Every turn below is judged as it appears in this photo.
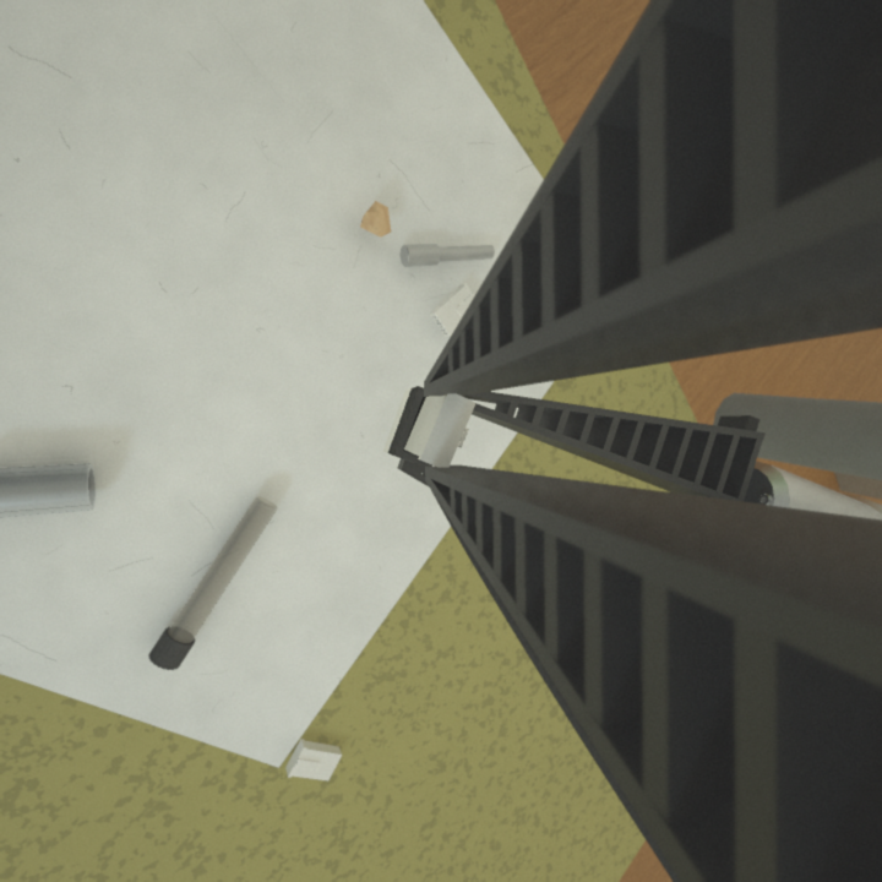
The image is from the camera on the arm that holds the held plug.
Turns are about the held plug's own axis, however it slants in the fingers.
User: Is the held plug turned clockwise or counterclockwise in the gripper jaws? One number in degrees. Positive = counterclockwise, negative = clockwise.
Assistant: -24
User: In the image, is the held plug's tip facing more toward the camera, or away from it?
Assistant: Away
